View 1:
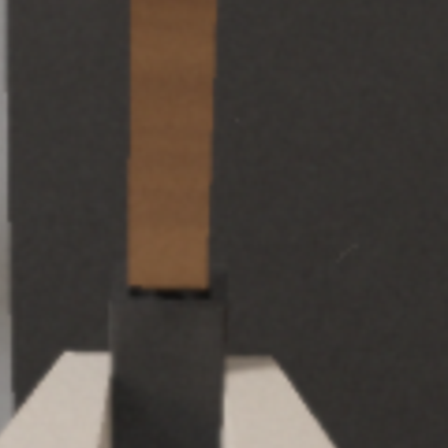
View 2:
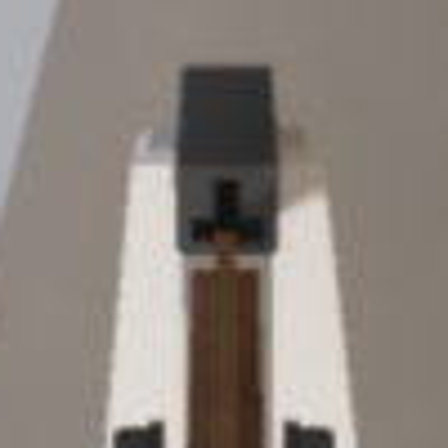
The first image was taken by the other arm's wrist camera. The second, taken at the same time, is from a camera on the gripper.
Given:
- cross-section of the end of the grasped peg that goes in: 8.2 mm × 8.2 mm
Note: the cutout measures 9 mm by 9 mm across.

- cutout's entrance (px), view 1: (170, 282)
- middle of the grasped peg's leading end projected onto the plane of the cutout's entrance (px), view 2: (225, 244)
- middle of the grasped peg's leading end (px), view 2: (225, 261)

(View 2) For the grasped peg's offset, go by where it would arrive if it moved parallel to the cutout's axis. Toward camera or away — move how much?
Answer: 4.8 mm toward the camera.

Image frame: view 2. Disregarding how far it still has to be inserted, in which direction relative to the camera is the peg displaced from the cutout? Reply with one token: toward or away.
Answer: away
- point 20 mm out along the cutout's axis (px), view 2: (227, 306)
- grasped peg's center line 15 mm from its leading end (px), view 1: (171, 141)

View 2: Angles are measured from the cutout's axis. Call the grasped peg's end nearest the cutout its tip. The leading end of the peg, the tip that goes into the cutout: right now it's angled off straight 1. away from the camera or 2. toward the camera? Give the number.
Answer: 2

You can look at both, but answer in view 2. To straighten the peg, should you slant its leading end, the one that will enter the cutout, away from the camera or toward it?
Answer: away
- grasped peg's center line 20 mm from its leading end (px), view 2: (225, 369)
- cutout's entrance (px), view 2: (227, 211)
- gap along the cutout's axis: 3.6 mm
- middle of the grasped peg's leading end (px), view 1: (168, 270)
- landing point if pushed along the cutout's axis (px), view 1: (167, 300)
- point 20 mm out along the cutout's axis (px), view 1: (175, 113)

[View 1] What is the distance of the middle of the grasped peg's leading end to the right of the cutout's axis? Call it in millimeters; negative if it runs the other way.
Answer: -0.3
